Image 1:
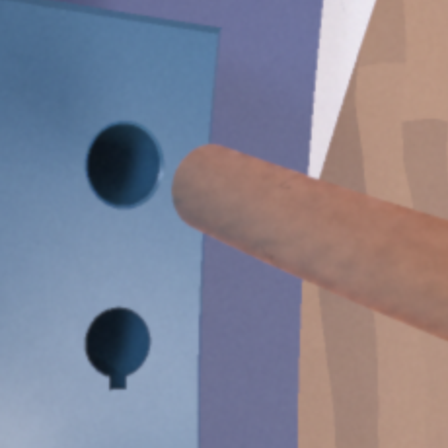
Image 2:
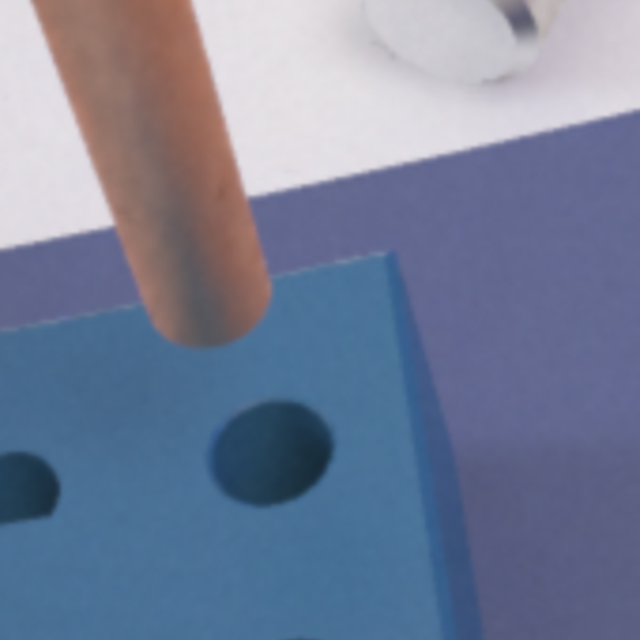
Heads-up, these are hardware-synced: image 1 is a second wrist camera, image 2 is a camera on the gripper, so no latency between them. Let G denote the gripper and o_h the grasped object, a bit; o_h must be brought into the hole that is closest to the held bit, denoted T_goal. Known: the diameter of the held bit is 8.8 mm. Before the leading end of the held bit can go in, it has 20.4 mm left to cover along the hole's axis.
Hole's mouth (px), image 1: (125, 165)
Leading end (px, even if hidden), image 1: (204, 185)
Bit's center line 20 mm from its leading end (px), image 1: (323, 233)
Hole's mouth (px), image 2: (270, 449)
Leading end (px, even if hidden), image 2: (210, 300)
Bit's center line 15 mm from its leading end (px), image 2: (171, 181)
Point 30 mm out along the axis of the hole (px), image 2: (172, 221)
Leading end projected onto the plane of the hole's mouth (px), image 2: (273, 448)
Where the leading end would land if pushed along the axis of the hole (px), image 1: (127, 164)
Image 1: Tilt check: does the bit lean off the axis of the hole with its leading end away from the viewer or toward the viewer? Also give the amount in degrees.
5 deg toward
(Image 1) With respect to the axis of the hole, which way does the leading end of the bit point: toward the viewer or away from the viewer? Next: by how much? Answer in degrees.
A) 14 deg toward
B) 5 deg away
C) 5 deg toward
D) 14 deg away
C
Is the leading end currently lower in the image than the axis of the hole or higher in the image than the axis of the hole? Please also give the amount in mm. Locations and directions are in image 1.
0.2 mm higher
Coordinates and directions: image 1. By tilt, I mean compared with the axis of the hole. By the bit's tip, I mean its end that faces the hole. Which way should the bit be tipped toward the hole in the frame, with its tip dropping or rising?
dropping
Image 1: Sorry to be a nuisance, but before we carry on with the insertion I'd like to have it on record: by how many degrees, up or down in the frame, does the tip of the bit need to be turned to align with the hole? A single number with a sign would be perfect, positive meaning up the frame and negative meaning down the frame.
-4°
